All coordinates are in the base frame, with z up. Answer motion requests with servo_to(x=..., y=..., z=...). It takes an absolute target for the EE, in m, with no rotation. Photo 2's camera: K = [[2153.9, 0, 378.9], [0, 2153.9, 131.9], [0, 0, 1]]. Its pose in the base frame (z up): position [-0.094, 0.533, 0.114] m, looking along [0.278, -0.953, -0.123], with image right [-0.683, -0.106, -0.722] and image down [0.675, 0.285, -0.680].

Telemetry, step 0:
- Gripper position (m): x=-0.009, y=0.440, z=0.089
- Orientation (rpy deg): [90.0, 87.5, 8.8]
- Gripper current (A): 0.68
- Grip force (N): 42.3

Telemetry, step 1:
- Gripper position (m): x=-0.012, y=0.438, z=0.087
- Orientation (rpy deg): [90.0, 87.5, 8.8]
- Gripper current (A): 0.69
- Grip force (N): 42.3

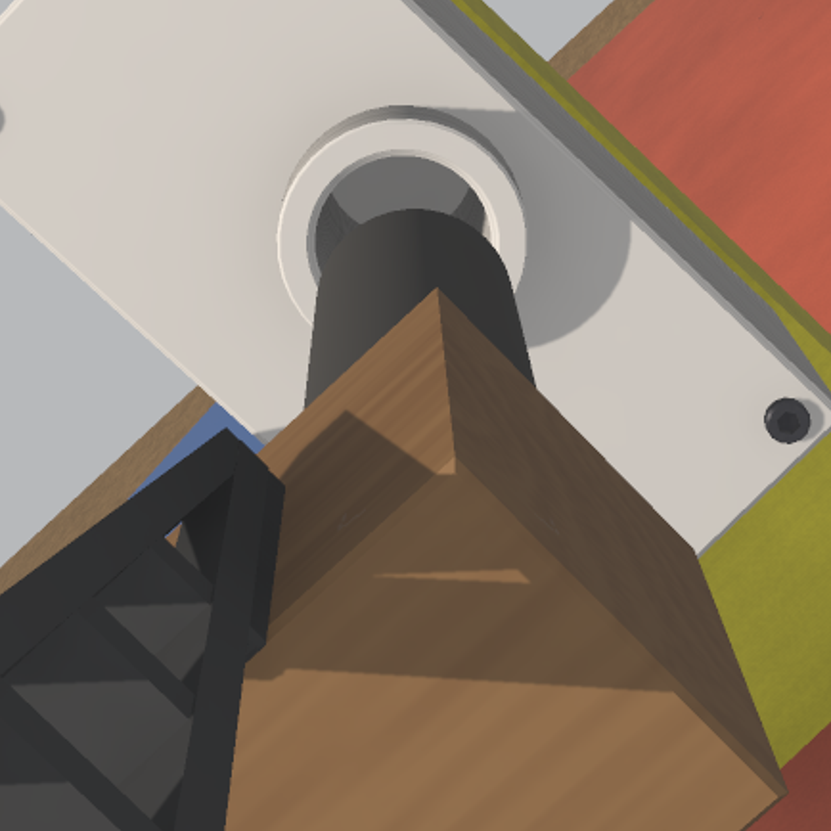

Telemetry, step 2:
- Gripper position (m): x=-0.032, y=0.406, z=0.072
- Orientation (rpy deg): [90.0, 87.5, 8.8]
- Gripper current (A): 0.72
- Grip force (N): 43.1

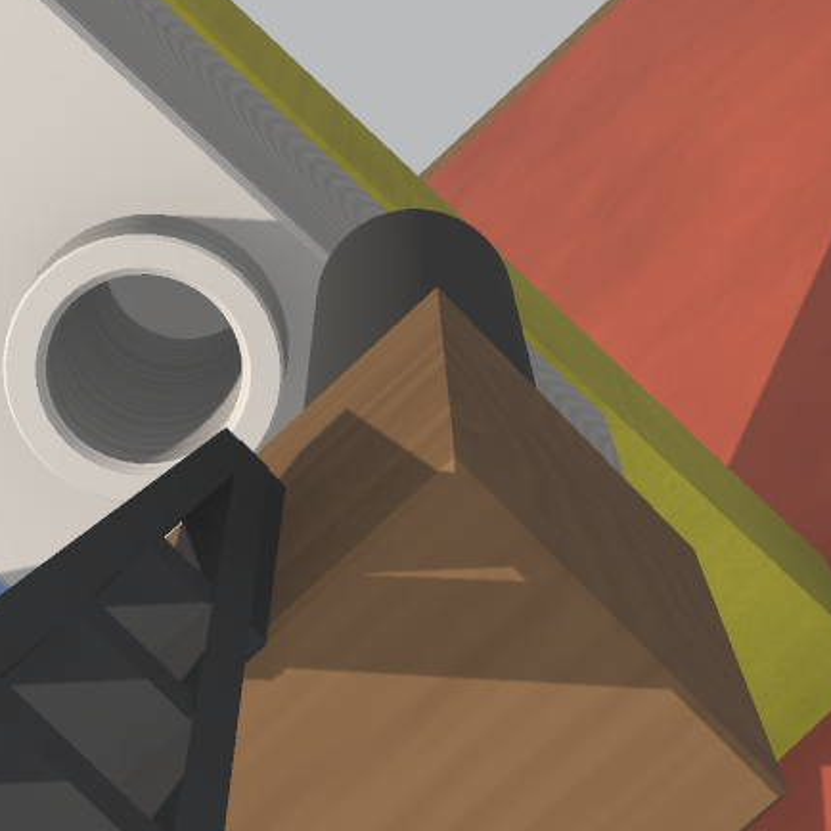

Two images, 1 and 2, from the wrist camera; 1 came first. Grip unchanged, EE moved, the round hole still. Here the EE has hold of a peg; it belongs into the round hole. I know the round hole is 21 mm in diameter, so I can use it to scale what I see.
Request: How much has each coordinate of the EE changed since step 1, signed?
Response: x=-0.020, y=-0.032, z=-0.015
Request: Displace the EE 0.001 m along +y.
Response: servo_to(x=-0.032, y=0.407, z=0.072)
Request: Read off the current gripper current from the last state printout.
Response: 0.72 A
